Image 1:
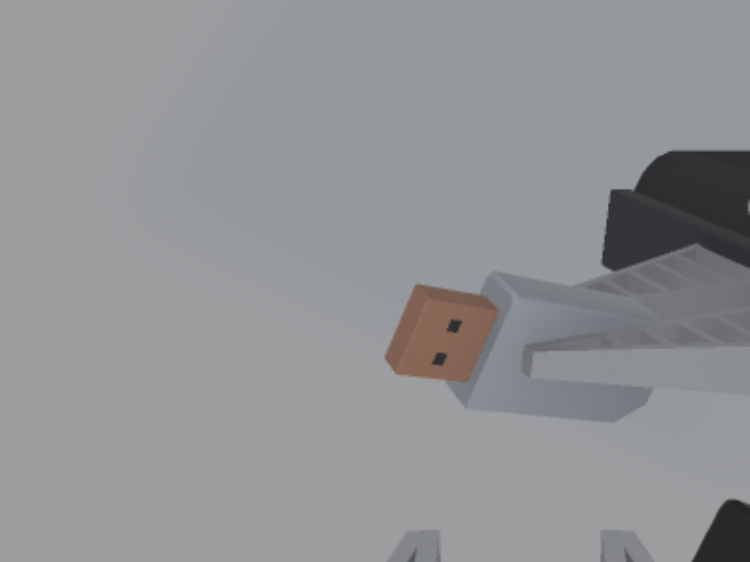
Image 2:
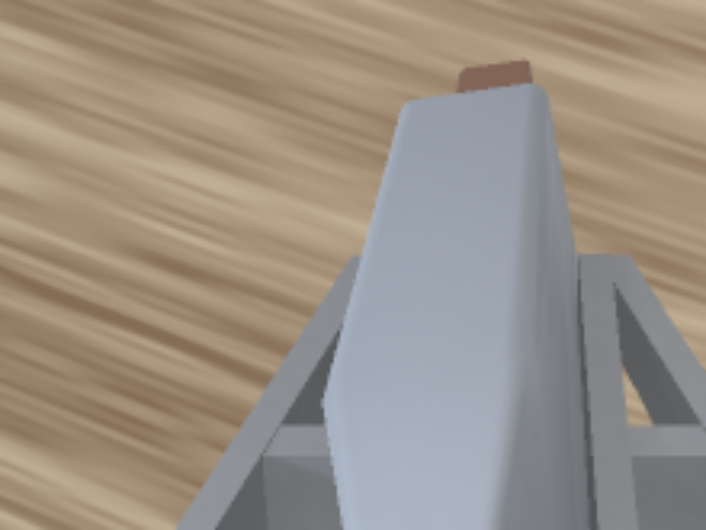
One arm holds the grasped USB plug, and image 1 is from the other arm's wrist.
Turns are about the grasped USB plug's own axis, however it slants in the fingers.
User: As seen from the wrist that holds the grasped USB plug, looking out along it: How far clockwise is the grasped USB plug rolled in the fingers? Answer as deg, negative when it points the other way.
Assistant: -10
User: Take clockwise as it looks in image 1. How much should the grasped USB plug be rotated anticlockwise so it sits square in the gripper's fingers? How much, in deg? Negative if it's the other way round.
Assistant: 10
